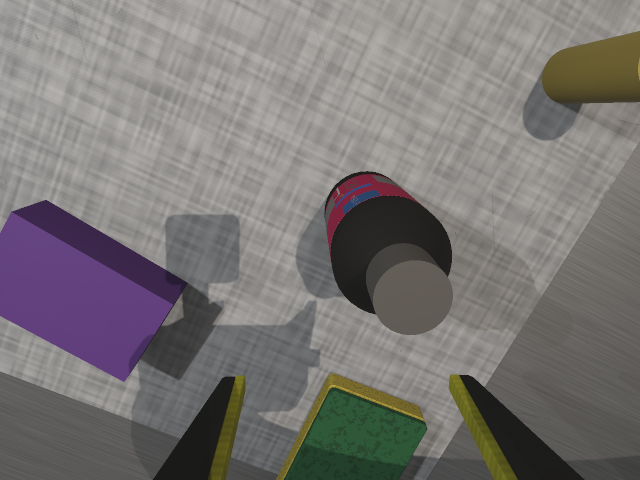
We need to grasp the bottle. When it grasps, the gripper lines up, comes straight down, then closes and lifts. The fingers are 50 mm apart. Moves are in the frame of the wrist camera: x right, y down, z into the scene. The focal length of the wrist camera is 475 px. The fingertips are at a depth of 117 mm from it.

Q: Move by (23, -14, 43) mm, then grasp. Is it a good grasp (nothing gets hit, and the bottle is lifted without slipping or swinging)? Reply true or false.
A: false

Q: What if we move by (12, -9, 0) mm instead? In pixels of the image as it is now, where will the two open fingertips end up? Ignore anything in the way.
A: (295, 345) and (497, 344)

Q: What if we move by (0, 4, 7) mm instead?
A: (249, 390) and (441, 389)

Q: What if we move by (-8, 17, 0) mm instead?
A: (212, 453) and (415, 451)
